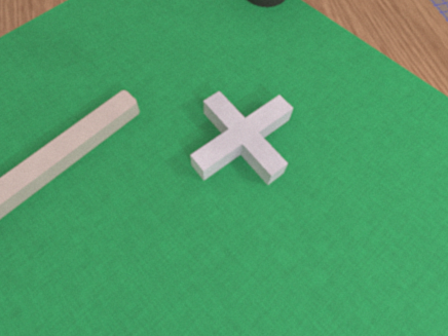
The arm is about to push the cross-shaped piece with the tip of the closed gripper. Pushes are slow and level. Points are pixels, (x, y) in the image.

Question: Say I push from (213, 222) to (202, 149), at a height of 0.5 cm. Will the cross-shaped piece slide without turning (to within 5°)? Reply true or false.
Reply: false

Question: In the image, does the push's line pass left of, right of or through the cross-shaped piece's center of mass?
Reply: Left of it

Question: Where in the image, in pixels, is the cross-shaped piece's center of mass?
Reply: (242, 136)

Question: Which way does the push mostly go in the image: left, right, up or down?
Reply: up
